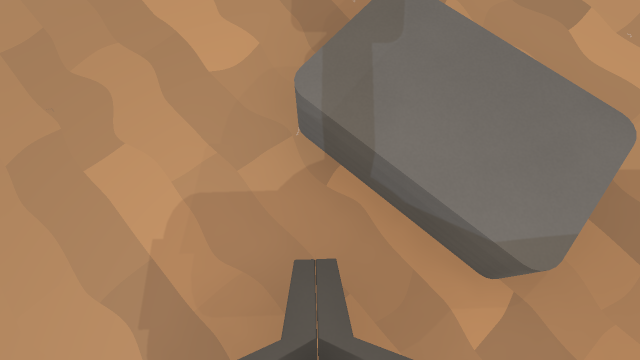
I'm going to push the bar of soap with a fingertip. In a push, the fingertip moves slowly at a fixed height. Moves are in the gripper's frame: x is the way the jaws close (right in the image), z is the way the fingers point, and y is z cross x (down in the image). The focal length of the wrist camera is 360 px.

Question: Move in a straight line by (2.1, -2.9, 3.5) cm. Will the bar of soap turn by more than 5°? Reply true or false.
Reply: true
